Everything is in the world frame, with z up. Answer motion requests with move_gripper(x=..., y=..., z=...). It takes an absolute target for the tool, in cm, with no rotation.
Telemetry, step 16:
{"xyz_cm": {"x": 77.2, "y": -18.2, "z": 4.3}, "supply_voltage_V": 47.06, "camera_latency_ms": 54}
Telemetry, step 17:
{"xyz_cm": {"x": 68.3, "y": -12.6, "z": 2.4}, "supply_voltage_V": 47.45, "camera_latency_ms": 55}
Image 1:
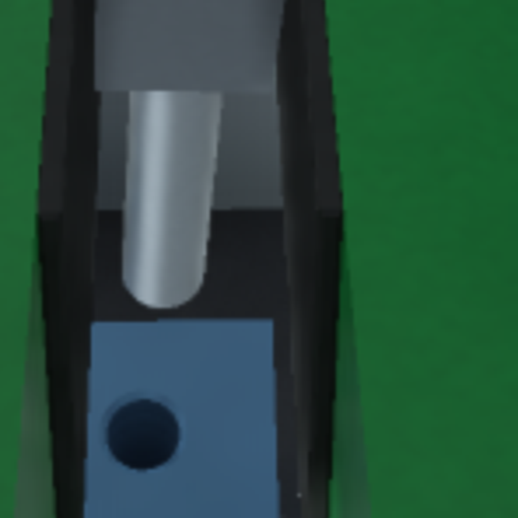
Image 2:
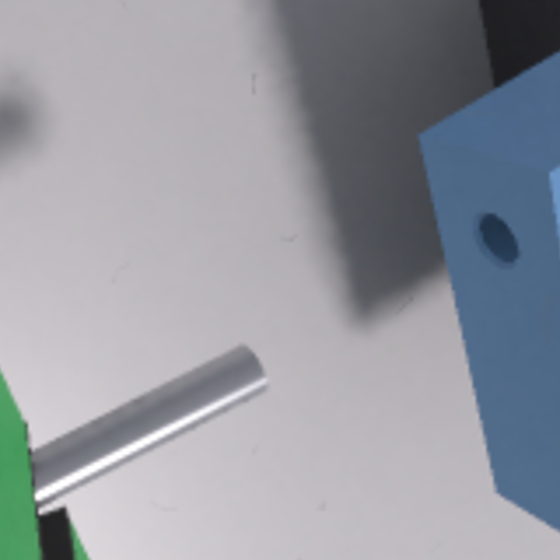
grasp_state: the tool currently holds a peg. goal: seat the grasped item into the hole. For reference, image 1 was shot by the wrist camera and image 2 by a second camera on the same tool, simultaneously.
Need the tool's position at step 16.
{"x": 77.2, "y": -18.2, "z": 4.3}
